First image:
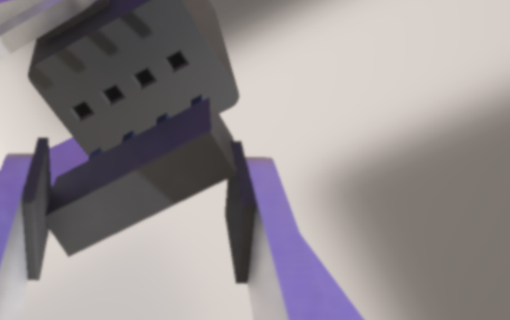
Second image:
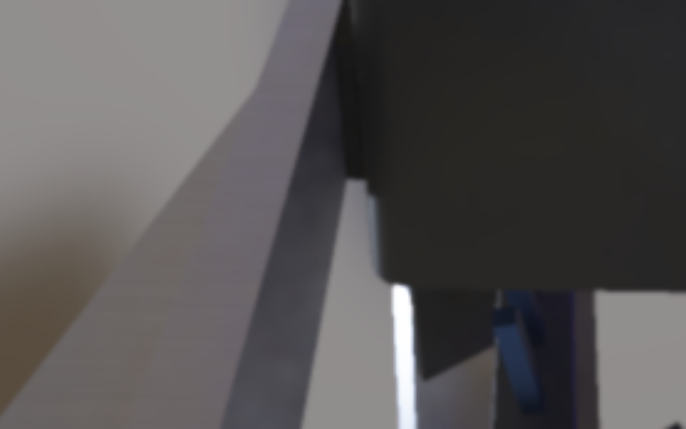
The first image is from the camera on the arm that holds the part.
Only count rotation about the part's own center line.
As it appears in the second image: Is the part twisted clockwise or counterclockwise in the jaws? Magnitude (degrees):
clockwise, 32°
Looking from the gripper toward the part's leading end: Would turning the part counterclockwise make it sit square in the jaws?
no
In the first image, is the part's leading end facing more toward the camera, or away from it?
away
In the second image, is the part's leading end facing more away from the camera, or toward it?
toward
